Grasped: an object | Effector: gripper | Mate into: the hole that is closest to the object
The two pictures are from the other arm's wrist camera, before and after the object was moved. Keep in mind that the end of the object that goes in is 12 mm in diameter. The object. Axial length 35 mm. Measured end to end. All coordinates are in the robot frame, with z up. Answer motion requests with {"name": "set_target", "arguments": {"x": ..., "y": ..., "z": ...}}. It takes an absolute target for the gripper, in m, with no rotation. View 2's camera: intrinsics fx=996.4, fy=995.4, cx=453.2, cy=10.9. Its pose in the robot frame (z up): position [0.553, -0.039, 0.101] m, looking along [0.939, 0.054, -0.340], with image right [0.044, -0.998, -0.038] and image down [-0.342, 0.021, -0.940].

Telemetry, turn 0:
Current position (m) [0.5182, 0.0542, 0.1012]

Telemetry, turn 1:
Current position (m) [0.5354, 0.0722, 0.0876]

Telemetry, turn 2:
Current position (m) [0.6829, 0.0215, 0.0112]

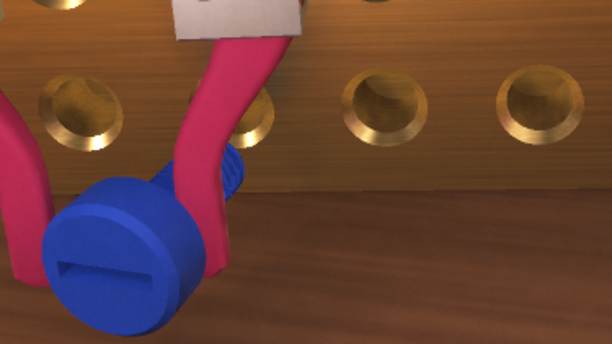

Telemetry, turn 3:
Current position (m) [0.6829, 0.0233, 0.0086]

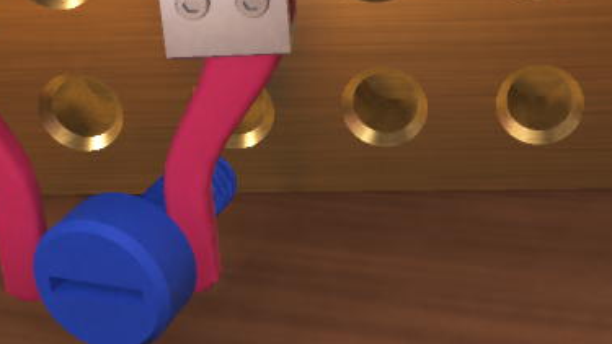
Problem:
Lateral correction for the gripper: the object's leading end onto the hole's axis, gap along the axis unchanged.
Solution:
{"name": "set_target", "arguments": {"x": 0.6829, "y": 0.0231, "z": 0.0134}}
